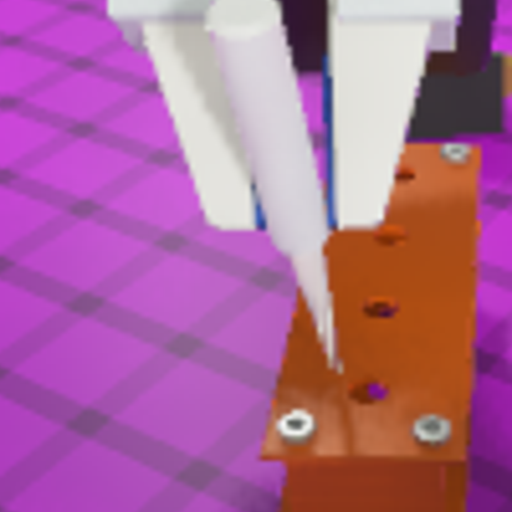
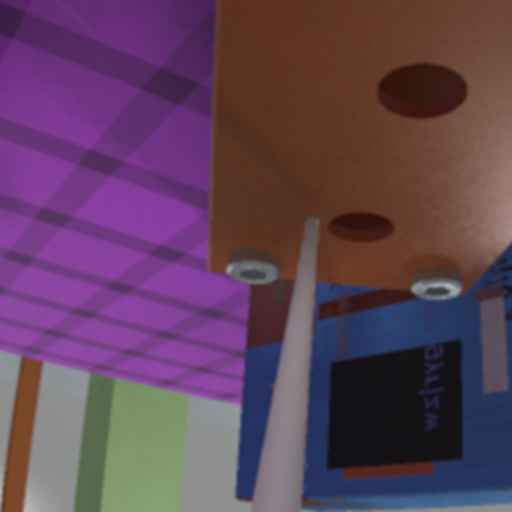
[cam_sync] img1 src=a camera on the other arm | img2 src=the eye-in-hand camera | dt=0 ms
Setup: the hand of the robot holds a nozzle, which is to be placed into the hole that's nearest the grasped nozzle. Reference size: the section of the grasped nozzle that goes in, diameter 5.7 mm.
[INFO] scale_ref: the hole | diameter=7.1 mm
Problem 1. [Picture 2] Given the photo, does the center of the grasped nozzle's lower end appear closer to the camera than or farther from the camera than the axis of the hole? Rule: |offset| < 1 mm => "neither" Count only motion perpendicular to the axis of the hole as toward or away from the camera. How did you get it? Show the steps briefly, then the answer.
Picture 2: tip at (313, 219), hole at (361, 227)
Picture 1: tip at (337, 371), hole at (367, 390)
Let g be the gap along the axis, d the offset away from picture 2's camera, and s the offset to the right in picture 2
s ≈ -4.9 mm
In picture 2 it looks -0.8 mm out along the axis: 0.89 g + 0.45 d + 0.02 s = -0.8
In picture 1 it looks 3.7 mm out along the axis: 0.76 g - 0.65 d + 0.01 s = 3.7
Solving: g = 1.3 mm, d = -4.2 mm
Answer: Closer
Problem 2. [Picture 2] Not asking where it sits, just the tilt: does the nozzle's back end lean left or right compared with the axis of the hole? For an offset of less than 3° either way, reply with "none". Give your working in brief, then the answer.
Tip at (313, 219)
20 mm back along its center line: (287, 421)
If it were straight, that would be at (304, 419)
The difference has a component of 19.4 px left
At about 10.76 px/mm, that's 19.4 / 10.76 = 1.8 mm
Its back end leans asin(1.8 / 20) = 5° that way, so its tip points right
Answer: Left
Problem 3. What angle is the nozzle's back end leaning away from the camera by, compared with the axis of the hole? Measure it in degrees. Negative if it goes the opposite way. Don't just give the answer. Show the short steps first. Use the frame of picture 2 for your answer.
If it were straight, the nozzle would be seen about 63° from end-on
It's seen about 78° from end-on
Its back end leans 78 - 63 = 15° farther from the camera, so its tip points closer to the camera
Answer: 15
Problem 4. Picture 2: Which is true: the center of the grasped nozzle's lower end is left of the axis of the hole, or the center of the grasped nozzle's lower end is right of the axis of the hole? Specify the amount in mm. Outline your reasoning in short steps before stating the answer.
Tip at (313, 219), hole at (361, 227)
Gap along the axis ≈ 1.3 mm
Pushed straight in, it lands at (313, 207)
Its miss has a component of 47.9 px left
Scale that way ≈ 9.76 px/mm
Offset = 47.9 / 9.76 = 4.9 mm
Answer: 4.9 mm left
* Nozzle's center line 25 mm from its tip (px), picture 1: (313, 281)
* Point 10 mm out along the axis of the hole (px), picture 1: (364, 345)
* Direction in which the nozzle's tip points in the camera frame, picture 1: [0.04, 0.54, 0.84]
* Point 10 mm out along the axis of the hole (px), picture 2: (359, 317)
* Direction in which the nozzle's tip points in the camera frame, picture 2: [0.13, -0.98, 0.13]
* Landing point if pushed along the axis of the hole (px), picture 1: (337, 377)
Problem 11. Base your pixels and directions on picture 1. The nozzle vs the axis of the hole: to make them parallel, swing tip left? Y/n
Yes
